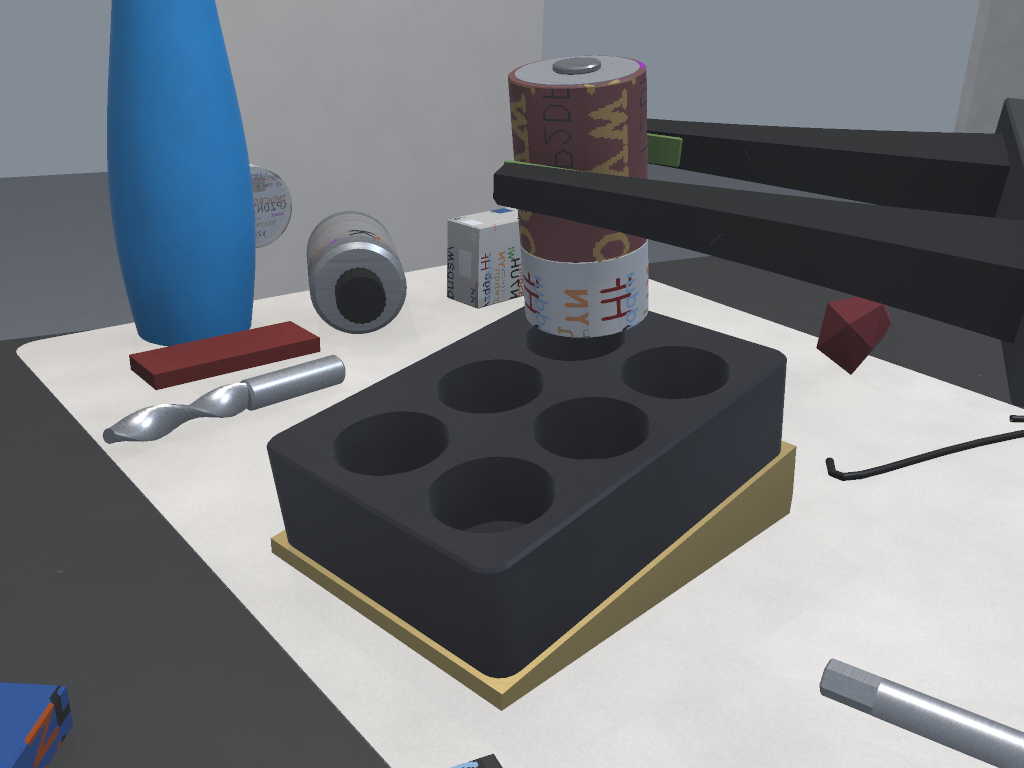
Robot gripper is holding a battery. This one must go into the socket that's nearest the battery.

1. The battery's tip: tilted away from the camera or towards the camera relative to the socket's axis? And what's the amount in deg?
0.0°
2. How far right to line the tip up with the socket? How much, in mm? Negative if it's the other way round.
-0.1
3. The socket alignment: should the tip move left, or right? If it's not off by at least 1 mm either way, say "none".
none
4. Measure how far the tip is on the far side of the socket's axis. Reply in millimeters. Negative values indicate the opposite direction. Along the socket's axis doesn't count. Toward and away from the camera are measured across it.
+1.7
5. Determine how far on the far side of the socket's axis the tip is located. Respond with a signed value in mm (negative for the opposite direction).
+1.7
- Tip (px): [586, 311]
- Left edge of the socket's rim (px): [531, 429]
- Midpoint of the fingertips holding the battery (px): [526, 153]
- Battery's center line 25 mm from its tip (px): [582, 197]
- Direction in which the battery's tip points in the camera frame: [0.07, 0.87, 0.49]
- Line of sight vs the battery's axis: 64.6°
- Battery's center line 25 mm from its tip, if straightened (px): [582, 197]
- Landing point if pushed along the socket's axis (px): [591, 422]
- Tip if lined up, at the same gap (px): [586, 314]
